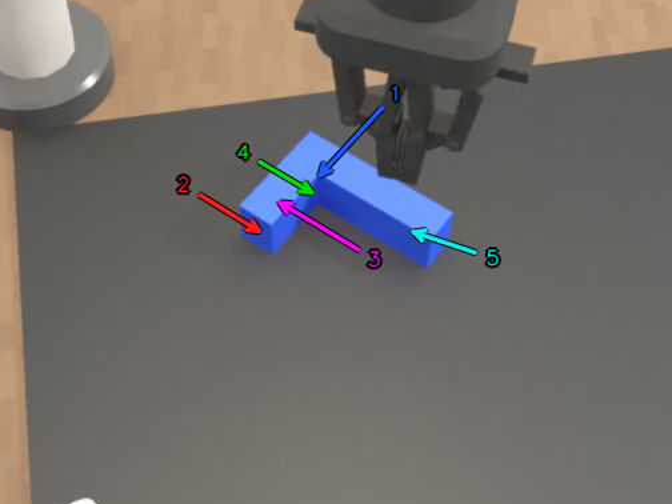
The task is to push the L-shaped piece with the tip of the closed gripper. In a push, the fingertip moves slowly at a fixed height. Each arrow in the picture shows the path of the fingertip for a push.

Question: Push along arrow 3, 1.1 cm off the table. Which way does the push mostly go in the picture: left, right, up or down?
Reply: left

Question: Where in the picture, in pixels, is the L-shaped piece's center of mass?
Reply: [340, 200]

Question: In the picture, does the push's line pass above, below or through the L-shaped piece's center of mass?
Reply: Below it

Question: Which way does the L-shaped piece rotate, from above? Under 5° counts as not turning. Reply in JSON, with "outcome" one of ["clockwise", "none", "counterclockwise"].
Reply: {"outcome": "clockwise"}
